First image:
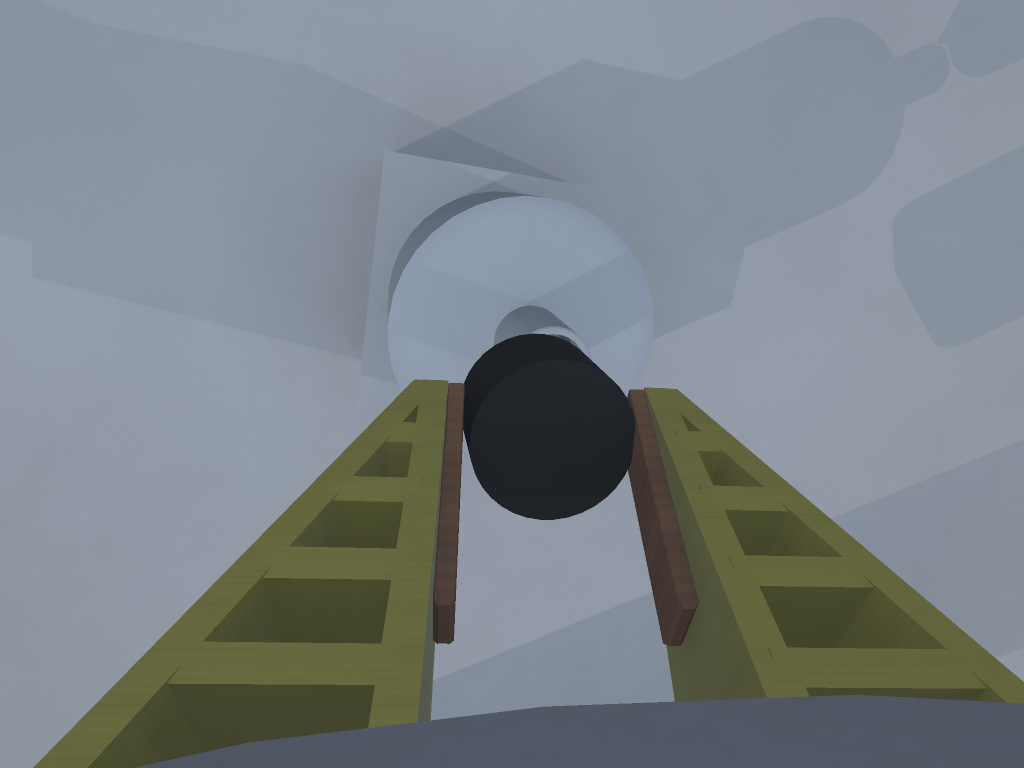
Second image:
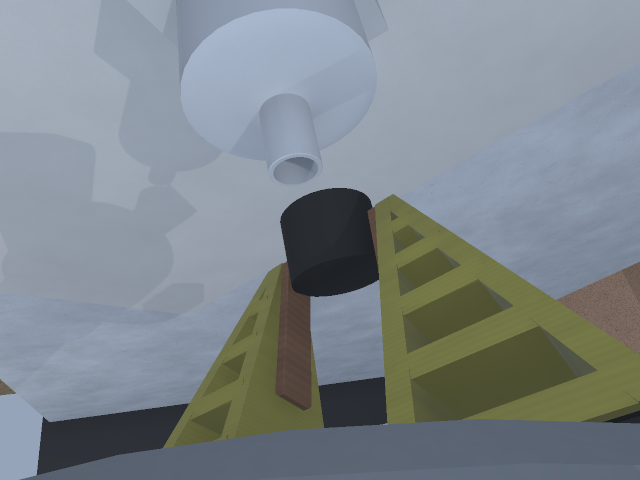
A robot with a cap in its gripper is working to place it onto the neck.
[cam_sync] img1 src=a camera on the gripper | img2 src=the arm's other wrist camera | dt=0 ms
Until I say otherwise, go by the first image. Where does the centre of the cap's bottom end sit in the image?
[532, 404]

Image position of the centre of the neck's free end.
[551, 367]

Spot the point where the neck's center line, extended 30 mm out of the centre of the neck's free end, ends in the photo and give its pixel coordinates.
[618, 446]

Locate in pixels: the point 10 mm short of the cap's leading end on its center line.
[548, 432]

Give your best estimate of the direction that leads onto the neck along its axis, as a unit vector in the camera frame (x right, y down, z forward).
[-0.17, -0.29, 0.94]

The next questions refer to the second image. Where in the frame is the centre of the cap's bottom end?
[325, 213]

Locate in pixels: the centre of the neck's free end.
[295, 171]

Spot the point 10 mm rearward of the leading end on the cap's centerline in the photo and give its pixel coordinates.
[337, 261]

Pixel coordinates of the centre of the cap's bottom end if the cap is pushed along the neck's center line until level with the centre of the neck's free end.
[313, 157]

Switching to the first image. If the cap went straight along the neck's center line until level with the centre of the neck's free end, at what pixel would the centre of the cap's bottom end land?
[513, 374]

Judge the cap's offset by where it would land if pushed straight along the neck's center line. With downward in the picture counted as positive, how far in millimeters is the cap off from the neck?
+0.7 mm

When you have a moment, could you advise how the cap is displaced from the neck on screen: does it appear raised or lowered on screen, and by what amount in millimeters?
Lowered, 0.7 mm

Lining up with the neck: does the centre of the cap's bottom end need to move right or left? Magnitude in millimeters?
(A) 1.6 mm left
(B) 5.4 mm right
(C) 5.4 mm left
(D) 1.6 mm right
B

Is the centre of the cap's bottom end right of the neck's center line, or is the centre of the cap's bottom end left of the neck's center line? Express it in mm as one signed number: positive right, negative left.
-5.4
